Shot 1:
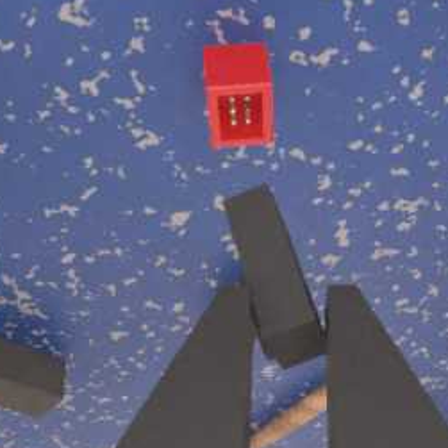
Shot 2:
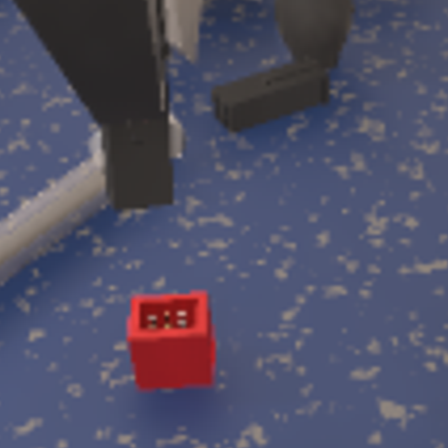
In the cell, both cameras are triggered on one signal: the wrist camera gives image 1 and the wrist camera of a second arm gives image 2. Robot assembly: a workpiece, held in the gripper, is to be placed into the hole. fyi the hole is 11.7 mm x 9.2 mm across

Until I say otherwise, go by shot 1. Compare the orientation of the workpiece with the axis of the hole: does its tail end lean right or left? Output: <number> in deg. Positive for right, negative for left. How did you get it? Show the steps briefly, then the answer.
Tip at (253, 208)
20 mm back along its center line: (282, 297)
If it were straight, that would be at (263, 295)
The difference has a component of 18.6 px right
At about 5.98 px/mm, that's 18.6 / 5.98 = 3.1 mm
Its tail end leans asin(3.1 / 20) = 9° that way, so its tip points left
=> 9
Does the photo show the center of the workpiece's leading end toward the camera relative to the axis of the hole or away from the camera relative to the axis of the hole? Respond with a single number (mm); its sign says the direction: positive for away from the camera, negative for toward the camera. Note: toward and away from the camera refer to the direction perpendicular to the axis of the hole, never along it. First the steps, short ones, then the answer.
Shot 1: tip at (253, 208), hole at (241, 117)
Shot 2: tip at (139, 199), hole at (168, 314)
Let g be the gap along the axis, d the offset away from shot 1's camera, and s the offset to the right in shot 1
s ≈ 0.2 mm
In shot 1 it looks 16.3 mm out along the axis: 0.63 g + 0.77 d = 16.3
In shot 2 it looks 21.7 mm out along the axis: 0.78 g - 0.07 d + 0.63 s = 21.7
Solving: g = 27.5 mm, d = -1.4 mm
=> -1.4
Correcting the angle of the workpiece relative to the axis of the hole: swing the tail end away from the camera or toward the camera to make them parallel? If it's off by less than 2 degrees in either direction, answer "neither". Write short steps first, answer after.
If it were straight, the workpiece would be seen about 46° from end-on
It's seen about 51° from end-on
Its tail end leans 51 - 46 = 5° away from the camera, so its tip points toward the camera
=> Toward
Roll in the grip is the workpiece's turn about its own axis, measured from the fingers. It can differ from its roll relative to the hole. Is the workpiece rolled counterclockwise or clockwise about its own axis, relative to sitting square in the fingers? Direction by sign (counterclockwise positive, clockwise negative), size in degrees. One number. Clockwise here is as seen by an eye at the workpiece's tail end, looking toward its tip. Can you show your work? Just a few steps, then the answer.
Across its tip, its midline runs from (231, 217) to (274, 199)
Square in the fingers, that would run from (230, 213) to (275, 203)
So it's rolled about 16° counterclockwise
=> 16
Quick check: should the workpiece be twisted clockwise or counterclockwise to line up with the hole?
clockwise
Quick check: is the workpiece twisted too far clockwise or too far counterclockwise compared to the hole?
counterclockwise
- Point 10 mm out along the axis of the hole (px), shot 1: (245, 150)
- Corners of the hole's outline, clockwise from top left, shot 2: (140, 301), (197, 297), (196, 327), (137, 331)
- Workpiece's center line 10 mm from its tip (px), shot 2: (136, 148)
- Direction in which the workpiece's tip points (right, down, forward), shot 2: [0.00, 0.85, 0.52]
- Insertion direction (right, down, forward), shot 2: [0.07, 0.75, 0.65]
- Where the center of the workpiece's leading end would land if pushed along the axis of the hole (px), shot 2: (160, 314)
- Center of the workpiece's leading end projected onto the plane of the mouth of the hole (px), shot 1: (241, 111)
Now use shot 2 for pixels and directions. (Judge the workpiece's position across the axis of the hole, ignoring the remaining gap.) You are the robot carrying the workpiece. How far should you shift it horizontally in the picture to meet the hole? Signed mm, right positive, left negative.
+1.6 mm
